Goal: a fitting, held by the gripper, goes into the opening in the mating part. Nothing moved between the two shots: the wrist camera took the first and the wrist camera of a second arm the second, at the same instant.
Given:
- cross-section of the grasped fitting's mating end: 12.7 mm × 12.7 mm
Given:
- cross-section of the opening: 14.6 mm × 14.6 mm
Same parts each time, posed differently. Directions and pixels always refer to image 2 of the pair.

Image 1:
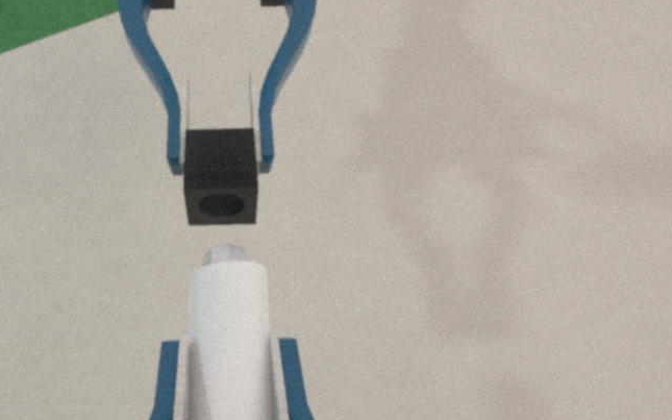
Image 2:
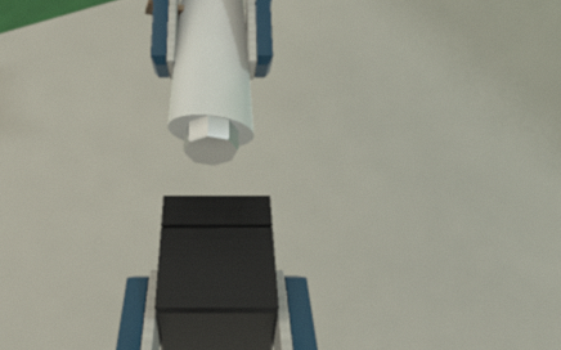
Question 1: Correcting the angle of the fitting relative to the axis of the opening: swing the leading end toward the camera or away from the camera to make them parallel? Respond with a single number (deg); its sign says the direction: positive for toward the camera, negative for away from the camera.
+4
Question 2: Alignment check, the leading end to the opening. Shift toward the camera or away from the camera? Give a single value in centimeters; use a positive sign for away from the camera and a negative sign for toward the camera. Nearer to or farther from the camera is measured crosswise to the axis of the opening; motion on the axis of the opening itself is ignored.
+0.3
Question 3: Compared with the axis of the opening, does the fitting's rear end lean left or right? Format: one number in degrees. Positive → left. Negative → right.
0
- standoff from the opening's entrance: 1.8 cm

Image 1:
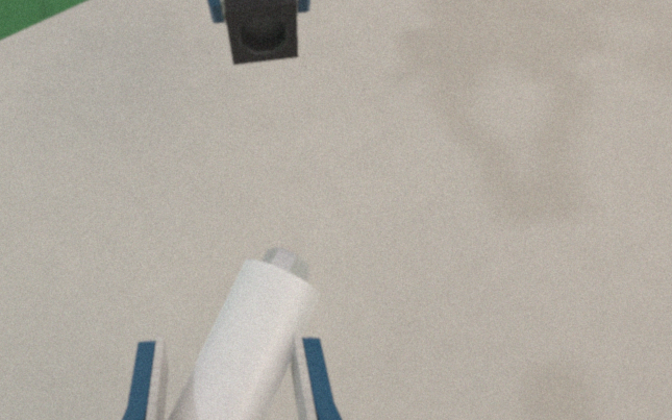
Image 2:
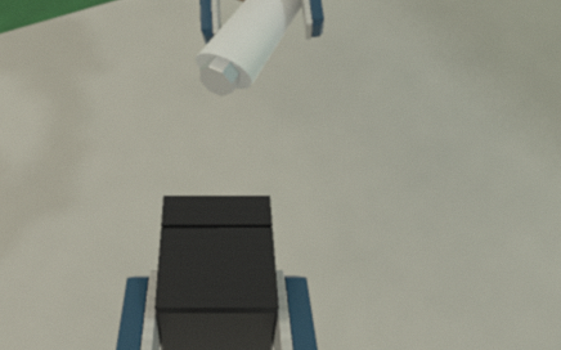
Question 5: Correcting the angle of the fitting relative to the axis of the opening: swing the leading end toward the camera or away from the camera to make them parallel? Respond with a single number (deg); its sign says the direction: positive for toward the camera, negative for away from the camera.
+1
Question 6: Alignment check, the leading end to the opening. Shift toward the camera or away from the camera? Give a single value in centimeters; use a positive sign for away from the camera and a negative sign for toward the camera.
-2.5
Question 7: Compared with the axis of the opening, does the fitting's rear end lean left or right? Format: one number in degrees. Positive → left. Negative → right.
-29
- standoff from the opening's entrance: 6.8 cm

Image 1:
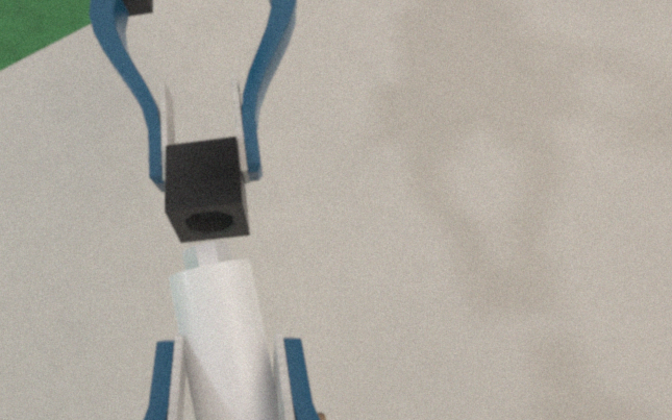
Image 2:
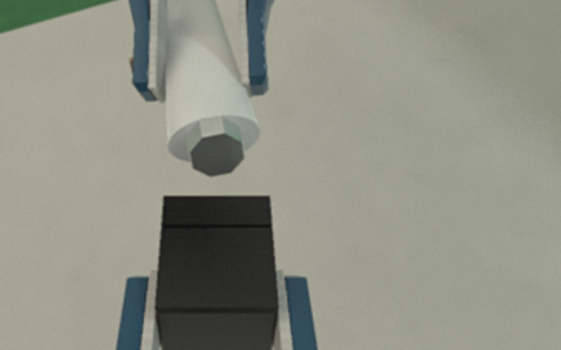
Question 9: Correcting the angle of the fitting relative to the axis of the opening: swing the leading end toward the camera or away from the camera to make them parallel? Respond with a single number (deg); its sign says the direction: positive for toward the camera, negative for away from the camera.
-13
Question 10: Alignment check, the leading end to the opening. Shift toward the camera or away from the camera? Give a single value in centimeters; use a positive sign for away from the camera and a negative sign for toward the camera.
+1.0
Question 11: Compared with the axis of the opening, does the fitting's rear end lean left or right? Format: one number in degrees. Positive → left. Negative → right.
+7
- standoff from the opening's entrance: 1.2 cm

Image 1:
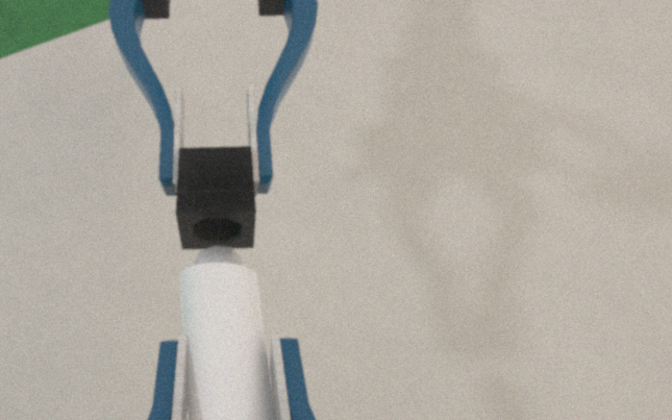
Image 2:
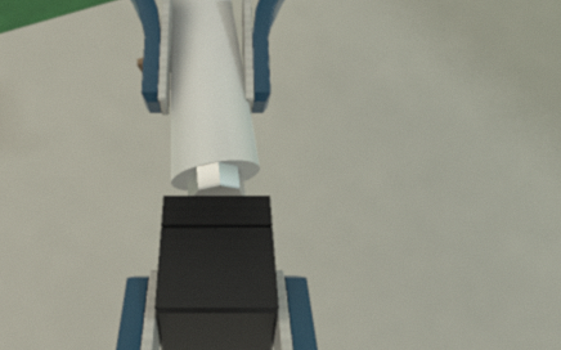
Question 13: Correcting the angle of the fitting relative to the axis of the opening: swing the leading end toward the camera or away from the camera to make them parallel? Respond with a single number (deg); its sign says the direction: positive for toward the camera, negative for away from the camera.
+7
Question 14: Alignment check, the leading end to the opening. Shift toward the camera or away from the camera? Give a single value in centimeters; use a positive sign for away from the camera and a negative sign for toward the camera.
-0.2
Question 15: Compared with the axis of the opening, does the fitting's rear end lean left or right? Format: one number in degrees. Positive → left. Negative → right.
+4
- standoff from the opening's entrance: 0.8 cm
